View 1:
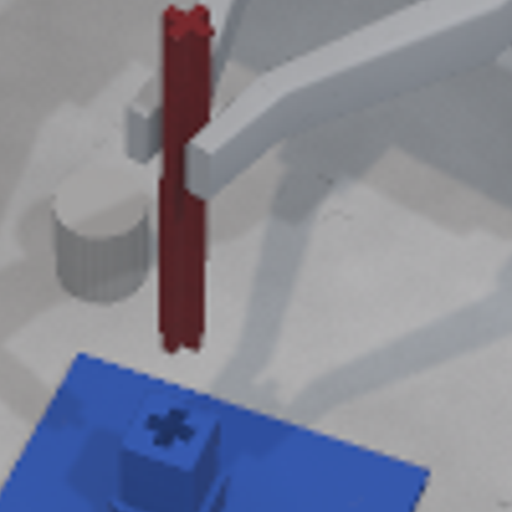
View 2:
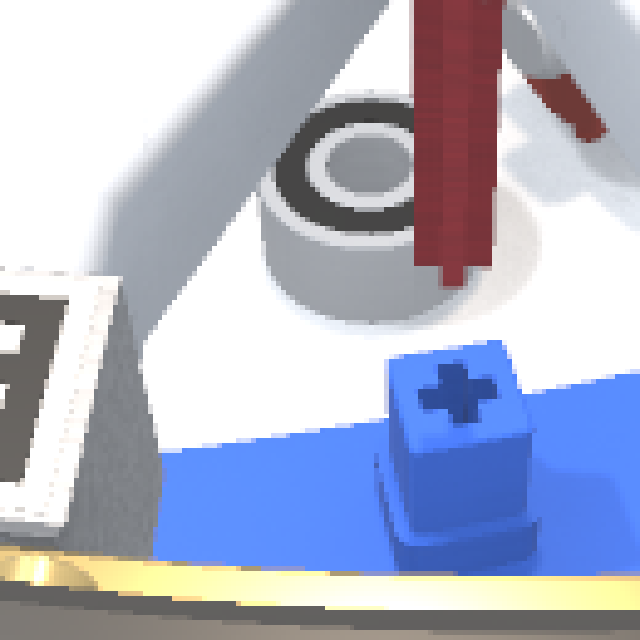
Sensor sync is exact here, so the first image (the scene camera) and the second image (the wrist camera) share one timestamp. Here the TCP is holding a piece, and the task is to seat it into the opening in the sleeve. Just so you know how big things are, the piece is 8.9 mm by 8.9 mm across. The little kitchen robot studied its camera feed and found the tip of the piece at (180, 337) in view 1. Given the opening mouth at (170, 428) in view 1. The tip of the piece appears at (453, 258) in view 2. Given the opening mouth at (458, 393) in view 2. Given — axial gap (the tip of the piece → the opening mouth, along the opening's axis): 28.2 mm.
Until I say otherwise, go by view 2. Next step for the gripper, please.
Turn the piece 14° counterclockwise, as seen from its upper end. Shift the piece 1.0 mm right and 1.6 mm away from the camera. Then slide it straight in.
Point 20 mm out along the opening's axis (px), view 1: (171, 366)
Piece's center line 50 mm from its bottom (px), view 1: (184, 159)
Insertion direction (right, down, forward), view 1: [0.03, 0.55, 0.83]
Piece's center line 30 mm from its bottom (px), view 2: (456, 58)
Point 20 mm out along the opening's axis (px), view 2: (460, 294)
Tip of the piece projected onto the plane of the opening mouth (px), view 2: (450, 403)
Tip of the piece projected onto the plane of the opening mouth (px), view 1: (178, 425)
